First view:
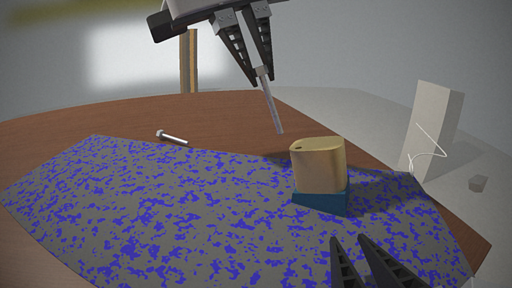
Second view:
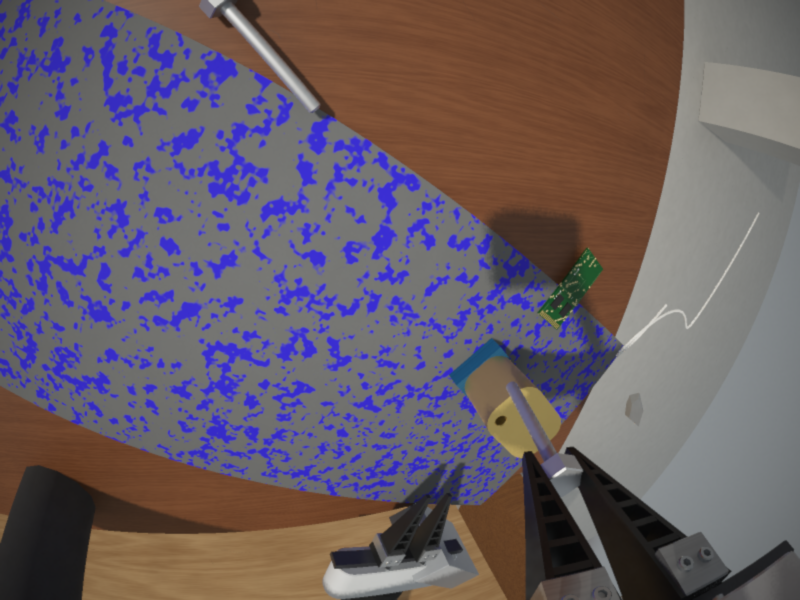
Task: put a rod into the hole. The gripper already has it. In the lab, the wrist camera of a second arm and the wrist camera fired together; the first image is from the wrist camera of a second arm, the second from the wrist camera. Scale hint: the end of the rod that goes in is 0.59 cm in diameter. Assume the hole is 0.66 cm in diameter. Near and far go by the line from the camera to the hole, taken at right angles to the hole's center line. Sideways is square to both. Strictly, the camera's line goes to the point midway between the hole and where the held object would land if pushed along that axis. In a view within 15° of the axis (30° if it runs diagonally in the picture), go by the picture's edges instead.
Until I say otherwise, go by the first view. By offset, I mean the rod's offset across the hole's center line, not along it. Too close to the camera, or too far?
Too far.

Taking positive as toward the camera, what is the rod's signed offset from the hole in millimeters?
-24.5 mm

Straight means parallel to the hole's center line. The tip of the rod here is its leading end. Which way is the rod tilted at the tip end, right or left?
Right

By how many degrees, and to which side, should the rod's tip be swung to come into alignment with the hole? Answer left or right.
6 degrees, left

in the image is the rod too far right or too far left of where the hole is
too far left

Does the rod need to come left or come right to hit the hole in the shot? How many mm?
Right, 14.1 mm

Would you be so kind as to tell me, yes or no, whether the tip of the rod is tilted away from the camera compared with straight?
Yes

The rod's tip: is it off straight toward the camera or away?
Away, by 4°.

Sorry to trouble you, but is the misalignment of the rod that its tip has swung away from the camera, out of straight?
Yes
